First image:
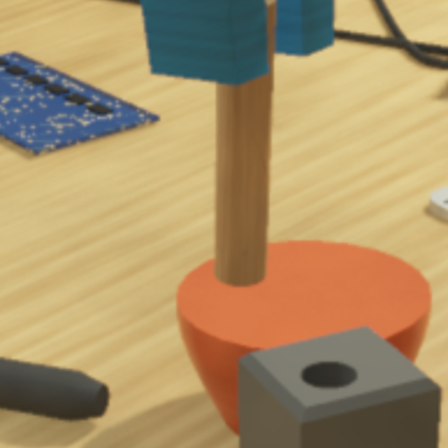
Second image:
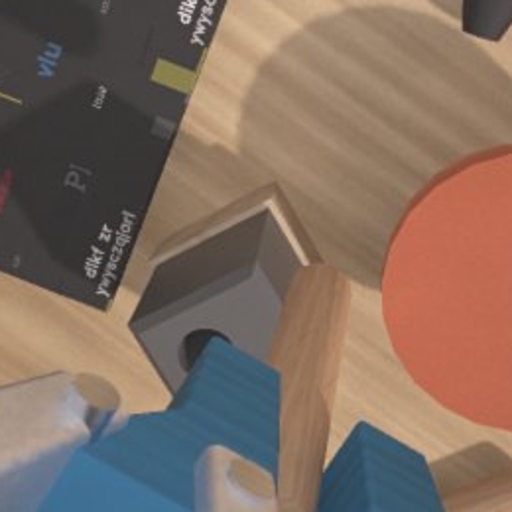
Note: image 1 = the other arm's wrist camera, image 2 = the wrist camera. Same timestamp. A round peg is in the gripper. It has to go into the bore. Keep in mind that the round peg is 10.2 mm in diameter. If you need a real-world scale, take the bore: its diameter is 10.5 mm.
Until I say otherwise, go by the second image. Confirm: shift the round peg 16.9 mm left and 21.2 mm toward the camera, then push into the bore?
No. That move goes the wrong way. Tilt the round peg's back end 4° right and 3° toward the camera, pivoting on its leading end. Move the round peg 16.9 mm left and 21.2 mm away from the camera. Then slide it straight in.

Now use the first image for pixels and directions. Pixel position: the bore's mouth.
[328, 374]

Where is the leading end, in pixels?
[240, 273]

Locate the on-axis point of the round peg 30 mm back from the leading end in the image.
[243, 127]

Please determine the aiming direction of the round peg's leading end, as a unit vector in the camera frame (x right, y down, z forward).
[0.02, 0.79, 0.61]

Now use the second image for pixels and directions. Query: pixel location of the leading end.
[320, 292]

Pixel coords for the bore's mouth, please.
[206, 355]

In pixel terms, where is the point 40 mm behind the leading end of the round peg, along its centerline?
[283, 448]

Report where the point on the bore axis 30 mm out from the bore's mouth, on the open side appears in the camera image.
[176, 457]

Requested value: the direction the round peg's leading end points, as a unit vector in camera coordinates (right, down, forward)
[0.16, -0.26, 0.95]

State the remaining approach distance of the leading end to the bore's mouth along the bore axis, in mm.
10.5 mm

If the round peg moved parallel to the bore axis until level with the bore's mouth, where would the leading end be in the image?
[322, 265]

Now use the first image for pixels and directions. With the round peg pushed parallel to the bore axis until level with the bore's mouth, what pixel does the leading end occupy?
[241, 323]

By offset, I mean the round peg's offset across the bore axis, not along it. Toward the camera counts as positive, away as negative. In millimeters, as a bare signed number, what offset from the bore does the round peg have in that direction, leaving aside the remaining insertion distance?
-21.5

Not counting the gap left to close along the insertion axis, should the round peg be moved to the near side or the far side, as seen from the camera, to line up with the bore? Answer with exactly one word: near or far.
near

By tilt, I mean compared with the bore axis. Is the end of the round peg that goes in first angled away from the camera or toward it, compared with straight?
away

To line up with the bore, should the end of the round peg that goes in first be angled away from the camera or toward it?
toward
